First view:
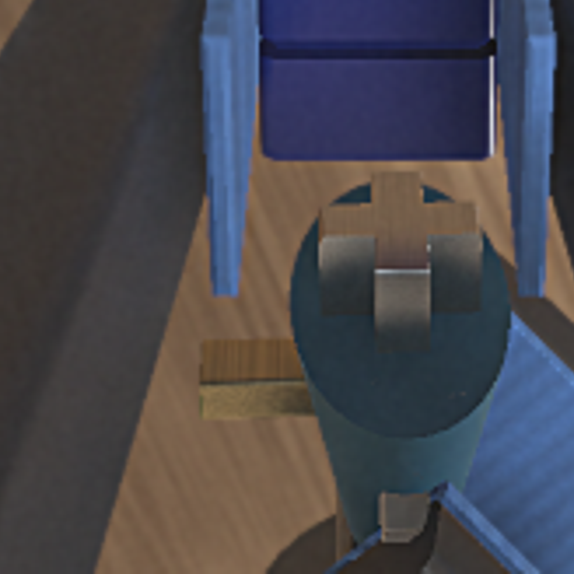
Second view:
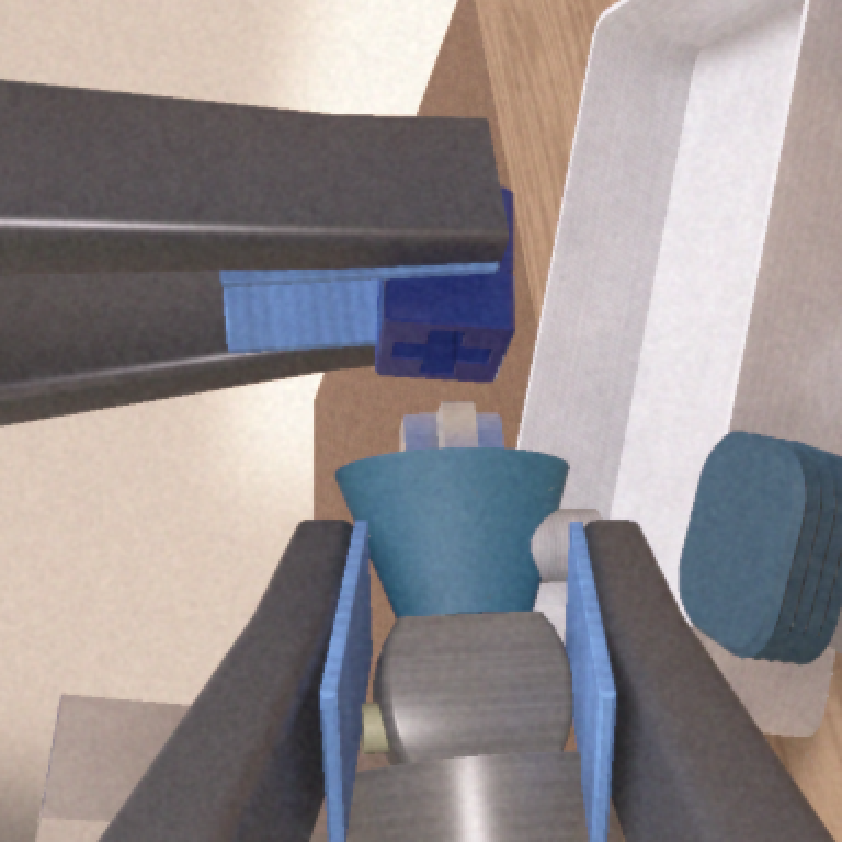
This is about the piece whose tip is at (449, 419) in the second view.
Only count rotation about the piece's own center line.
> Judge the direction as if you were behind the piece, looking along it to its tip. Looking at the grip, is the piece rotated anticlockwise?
No
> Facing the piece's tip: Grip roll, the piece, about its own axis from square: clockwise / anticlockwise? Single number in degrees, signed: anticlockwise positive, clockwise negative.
10
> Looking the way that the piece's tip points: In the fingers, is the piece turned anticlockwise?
No
